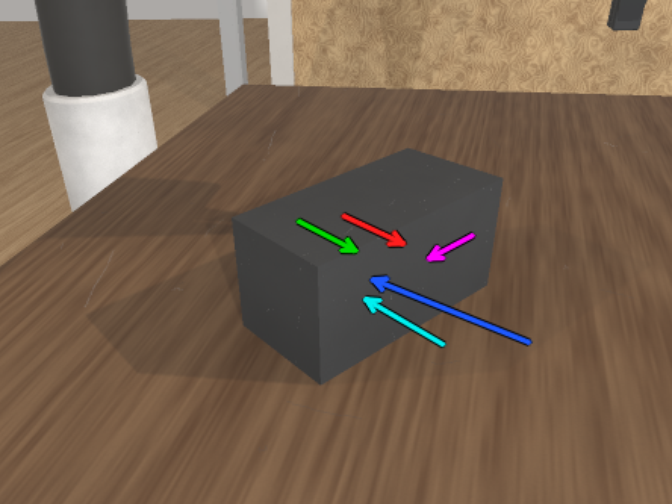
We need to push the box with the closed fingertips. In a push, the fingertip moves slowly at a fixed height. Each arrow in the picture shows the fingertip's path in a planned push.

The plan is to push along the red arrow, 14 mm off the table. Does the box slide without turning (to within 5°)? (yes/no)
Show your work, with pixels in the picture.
The push goes from [344, 216] to [402, 243].
In the picture, it goes mostly right.
The center of mass is at [369, 253]. Projected to the push's height, it's at [368, 277].
The push's line passes above the center of mass.
Pushing right, above the center of mass, turns it clockwise.
Answer: no
